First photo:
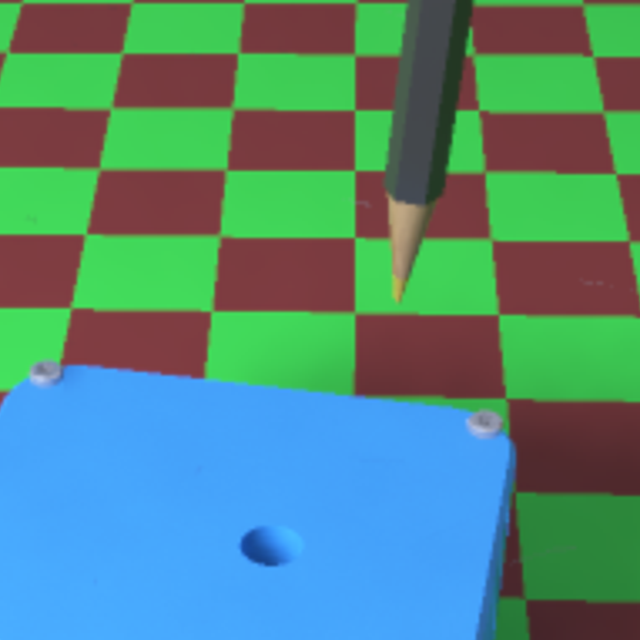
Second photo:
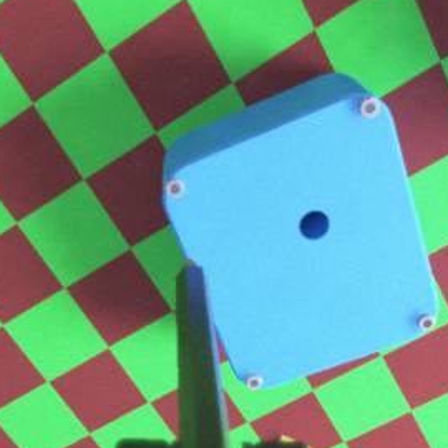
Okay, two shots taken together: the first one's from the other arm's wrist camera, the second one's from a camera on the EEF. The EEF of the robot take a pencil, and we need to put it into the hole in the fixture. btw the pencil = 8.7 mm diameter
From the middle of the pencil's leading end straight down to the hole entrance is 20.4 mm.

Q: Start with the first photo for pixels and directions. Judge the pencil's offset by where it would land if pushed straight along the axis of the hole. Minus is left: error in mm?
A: 17 mm

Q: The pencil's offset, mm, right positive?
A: 17 mm

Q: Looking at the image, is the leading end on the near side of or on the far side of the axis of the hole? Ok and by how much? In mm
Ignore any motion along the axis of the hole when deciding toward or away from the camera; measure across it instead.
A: 34 mm to the far side

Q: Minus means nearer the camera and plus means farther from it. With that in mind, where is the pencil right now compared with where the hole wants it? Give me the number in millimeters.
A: +34 mm

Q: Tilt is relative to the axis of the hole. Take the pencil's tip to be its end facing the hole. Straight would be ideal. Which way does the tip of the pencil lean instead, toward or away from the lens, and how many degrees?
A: Away from the lens, 2°

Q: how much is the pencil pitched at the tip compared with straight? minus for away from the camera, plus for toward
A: -2°
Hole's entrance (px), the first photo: (271, 545)
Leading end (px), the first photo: (397, 301)
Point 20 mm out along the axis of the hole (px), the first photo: (272, 433)
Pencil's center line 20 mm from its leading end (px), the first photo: (414, 183)
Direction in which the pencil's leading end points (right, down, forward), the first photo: [-0.03, 0.68, 0.73]
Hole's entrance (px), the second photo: (314, 225)
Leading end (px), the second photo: (190, 258)
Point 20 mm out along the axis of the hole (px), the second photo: (325, 248)
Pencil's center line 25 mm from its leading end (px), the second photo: (192, 286)
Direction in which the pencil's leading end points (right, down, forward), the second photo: [0.02, -0.45, 0.89]
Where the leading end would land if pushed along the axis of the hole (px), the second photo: (188, 234)
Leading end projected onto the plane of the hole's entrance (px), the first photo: (390, 412)
